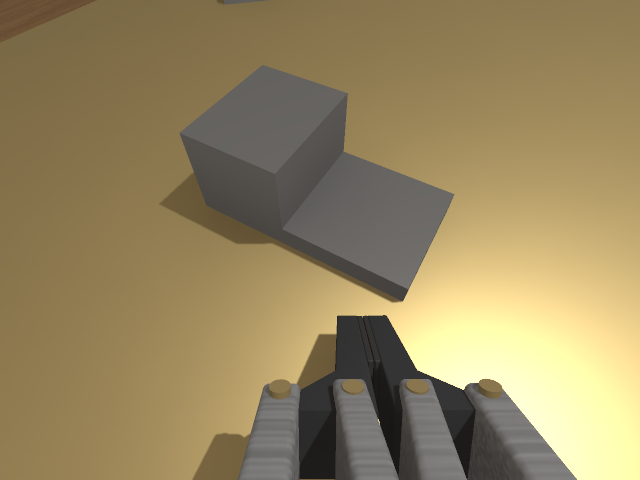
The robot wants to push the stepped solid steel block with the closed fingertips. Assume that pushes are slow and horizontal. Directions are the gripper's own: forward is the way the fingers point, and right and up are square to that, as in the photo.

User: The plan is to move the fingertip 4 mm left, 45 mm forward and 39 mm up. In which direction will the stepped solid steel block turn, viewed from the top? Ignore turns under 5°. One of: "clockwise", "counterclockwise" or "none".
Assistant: counterclockwise
